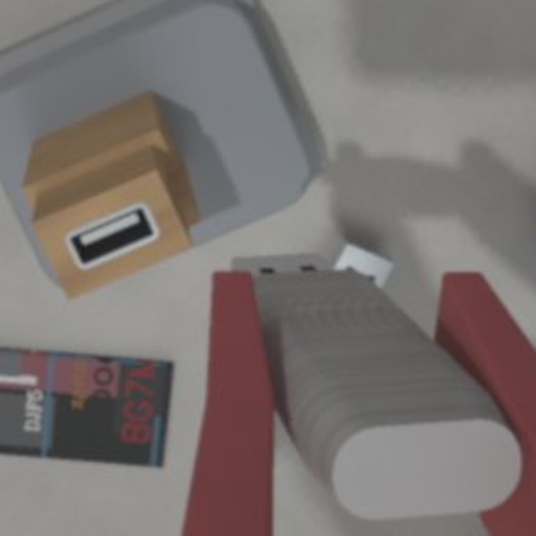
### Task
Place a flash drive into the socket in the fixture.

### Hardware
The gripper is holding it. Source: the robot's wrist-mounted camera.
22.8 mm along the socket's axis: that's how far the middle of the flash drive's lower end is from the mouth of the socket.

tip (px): (275,271)
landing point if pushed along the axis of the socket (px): (249,206)
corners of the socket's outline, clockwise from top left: (69,237), (141,206), (155,234), (82,265)
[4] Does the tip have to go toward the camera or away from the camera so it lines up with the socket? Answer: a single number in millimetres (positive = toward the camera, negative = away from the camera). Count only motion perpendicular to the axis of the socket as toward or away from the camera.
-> -1
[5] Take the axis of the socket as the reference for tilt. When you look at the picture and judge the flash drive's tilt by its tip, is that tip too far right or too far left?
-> The tip is too far left.
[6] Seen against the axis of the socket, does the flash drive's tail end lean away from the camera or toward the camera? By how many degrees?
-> toward, 3.9 degrees
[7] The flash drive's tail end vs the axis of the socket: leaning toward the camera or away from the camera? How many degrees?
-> toward, 3.9 degrees
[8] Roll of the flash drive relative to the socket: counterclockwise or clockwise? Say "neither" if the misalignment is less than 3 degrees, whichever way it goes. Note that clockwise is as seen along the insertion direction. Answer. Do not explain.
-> clockwise
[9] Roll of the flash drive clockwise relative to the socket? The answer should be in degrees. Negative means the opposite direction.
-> 23.1
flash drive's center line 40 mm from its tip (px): (396,428)
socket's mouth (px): (112,236)
